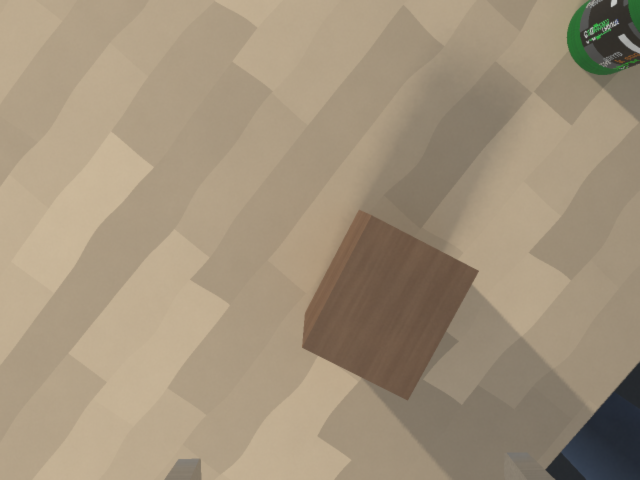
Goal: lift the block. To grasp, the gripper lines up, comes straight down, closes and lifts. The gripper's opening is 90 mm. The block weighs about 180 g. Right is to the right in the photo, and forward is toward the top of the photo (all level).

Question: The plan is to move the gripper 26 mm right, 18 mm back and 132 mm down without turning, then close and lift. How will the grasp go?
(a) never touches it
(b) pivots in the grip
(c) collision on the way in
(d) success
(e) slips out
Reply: e

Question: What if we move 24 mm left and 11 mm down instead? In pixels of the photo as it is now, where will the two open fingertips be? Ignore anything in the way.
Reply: (132, 451) and (415, 445)
